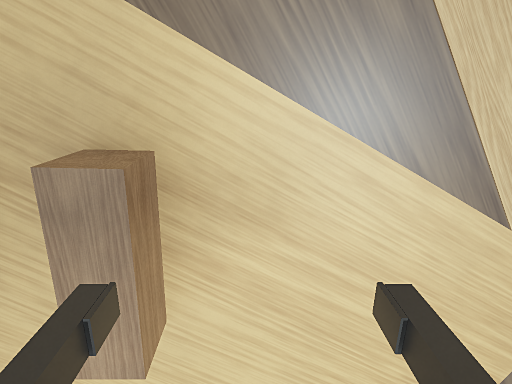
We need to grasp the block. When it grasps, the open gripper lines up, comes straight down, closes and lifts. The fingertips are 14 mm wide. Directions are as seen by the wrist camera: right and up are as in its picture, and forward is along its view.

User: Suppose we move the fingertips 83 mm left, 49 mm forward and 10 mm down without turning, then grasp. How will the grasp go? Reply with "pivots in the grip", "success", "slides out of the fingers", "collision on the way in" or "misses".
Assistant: misses

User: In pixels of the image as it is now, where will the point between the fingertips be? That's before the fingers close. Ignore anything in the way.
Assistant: [93, 284]

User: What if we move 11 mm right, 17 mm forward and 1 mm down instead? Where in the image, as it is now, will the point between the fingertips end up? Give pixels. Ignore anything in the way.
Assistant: [274, 286]

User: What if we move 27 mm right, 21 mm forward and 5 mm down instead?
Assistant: [309, 292]

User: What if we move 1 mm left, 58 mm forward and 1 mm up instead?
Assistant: [248, 261]

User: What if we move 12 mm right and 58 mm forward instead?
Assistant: [272, 262]
